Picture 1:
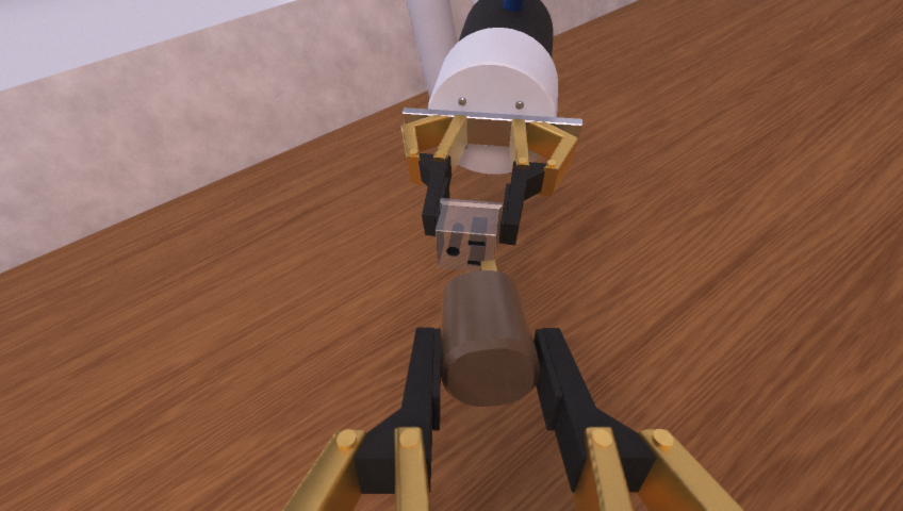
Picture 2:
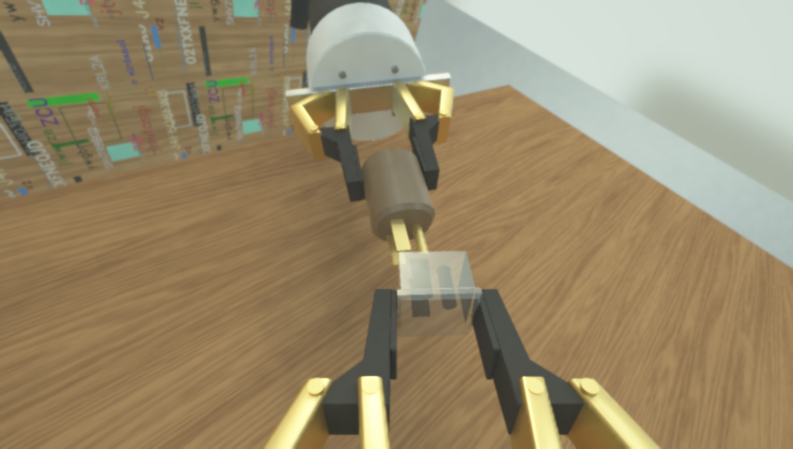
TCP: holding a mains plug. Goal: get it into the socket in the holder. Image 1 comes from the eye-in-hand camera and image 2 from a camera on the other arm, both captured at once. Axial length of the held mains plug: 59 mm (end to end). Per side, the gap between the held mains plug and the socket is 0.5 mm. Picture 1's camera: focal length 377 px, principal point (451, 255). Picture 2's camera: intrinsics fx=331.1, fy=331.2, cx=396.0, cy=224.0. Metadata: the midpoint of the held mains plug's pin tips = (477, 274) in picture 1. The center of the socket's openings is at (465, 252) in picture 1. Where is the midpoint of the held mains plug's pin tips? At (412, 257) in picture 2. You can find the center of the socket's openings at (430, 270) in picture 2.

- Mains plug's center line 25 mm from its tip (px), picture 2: (401, 215)
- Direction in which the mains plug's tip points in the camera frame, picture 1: [-0.01, -0.53, 0.85]
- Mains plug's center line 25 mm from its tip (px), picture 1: (482, 310)
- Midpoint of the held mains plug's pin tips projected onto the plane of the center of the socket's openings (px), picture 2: (414, 275)
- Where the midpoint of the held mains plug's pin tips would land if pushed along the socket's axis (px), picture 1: (479, 258)
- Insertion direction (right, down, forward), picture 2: [0.03, 0.67, -0.74]
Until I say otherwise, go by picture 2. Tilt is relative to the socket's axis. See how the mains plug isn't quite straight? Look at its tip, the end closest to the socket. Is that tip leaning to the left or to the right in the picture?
Right
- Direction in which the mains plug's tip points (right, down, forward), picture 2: [0.20, 0.80, -0.56]
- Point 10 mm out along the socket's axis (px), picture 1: (462, 268)
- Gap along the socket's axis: 1.04 cm
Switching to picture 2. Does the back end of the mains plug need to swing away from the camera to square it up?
Yes
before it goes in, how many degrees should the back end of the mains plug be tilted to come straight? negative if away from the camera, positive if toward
-13.9°
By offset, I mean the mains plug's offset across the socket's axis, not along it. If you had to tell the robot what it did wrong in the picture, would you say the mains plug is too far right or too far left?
I'd say it's too far left.
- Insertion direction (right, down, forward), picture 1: [0.15, -0.69, 0.71]
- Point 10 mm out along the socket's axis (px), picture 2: (427, 253)
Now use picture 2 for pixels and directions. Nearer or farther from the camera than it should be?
farther
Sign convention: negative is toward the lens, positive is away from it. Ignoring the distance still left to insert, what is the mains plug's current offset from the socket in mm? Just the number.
1.9
